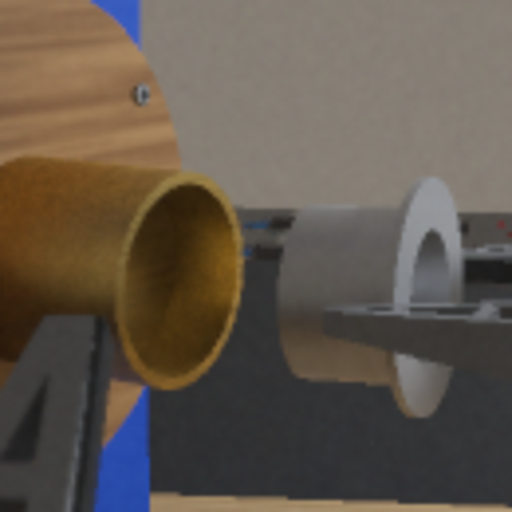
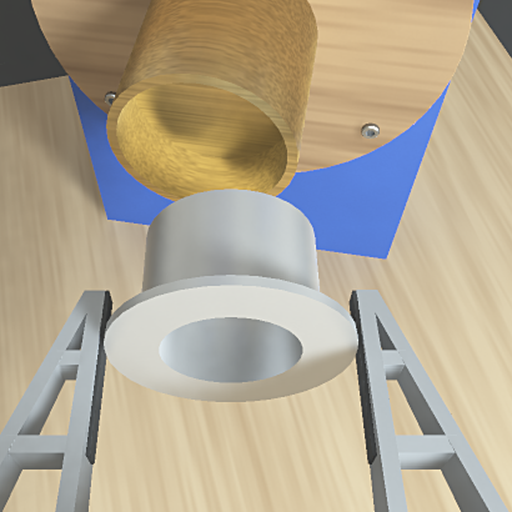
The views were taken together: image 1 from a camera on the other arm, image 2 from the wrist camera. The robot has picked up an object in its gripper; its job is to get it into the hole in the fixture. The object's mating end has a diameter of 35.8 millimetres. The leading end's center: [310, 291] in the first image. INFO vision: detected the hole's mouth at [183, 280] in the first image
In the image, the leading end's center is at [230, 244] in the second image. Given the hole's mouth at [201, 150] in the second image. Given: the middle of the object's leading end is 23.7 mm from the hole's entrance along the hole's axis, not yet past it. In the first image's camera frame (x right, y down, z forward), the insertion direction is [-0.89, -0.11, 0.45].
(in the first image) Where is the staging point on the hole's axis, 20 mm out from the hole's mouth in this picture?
[265, 292]
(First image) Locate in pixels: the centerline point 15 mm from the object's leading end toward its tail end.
[379, 295]
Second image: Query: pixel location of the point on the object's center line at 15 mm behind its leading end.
[230, 304]
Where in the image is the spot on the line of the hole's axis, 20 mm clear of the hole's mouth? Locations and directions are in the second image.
[183, 218]
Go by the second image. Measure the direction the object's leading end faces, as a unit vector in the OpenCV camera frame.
[0.00, -0.83, 0.55]
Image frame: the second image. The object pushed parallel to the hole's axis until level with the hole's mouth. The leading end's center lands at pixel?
[248, 160]
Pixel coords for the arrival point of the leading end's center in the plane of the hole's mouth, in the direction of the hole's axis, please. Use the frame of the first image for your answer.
[213, 278]
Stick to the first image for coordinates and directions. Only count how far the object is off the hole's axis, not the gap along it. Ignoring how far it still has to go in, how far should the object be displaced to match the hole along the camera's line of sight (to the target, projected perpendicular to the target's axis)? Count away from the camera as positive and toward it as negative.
-11 mm
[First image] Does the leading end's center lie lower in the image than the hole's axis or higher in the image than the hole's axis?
Higher
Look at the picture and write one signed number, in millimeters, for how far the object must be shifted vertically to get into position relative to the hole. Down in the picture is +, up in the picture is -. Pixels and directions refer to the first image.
+1 mm
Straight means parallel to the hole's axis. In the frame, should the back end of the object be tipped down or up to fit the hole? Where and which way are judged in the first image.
down
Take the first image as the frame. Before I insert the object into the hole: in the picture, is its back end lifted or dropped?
Lifted
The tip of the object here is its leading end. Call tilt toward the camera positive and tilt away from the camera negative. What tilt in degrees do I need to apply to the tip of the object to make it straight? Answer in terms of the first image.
-9.3°
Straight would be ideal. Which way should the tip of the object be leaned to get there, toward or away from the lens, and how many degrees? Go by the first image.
Away from the lens, 9.3°
